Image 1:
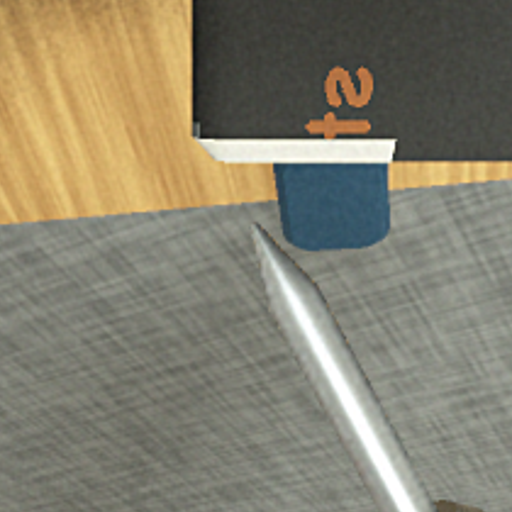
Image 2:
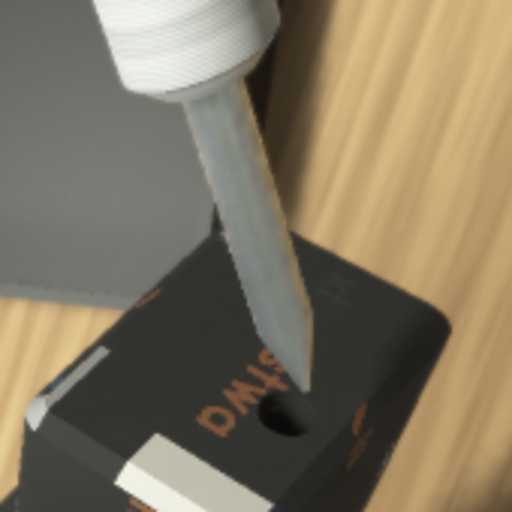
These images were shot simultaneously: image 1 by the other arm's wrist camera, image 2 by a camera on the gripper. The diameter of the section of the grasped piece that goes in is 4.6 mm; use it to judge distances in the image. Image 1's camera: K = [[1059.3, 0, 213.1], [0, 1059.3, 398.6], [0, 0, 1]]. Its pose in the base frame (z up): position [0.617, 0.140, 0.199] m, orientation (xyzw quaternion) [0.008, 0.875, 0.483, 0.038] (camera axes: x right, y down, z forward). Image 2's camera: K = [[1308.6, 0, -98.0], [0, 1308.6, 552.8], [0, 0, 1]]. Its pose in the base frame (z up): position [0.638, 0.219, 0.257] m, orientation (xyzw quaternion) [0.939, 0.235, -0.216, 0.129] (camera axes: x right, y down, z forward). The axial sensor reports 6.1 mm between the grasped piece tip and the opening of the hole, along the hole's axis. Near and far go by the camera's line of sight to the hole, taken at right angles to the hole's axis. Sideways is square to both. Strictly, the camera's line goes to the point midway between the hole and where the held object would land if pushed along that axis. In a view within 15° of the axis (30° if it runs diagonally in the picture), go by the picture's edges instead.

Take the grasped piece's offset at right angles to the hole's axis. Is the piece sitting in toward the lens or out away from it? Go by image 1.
in
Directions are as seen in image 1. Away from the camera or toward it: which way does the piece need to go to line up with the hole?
away
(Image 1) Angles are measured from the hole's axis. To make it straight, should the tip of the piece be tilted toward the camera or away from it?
The tip should be tilted 4° toward the camera.
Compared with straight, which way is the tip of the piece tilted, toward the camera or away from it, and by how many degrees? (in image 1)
Away from the camera, 4°
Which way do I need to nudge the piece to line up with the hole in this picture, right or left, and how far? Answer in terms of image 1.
Right, 1 mm
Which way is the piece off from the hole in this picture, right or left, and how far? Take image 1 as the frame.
Left, 1 mm
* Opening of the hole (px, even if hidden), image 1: [271, 145]
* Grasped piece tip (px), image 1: [253, 224]
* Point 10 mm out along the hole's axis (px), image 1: [269, 266]
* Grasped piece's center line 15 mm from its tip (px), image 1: [338, 381]
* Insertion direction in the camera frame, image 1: [0.00, -0.95, -0.31]
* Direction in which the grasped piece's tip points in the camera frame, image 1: [-0.49, -0.85, -0.19]
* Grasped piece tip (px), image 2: [305, 389]
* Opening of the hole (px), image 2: [287, 413]
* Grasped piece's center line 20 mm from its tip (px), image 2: [242, 187]
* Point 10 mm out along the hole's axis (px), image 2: [315, 336]
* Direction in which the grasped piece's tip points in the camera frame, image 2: [0.42, 0.71, 0.57]
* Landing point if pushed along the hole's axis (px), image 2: [288, 435]
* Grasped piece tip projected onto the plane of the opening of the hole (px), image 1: [254, 148]
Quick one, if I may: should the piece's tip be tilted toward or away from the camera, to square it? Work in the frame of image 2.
Away
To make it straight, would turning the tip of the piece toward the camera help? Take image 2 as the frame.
No
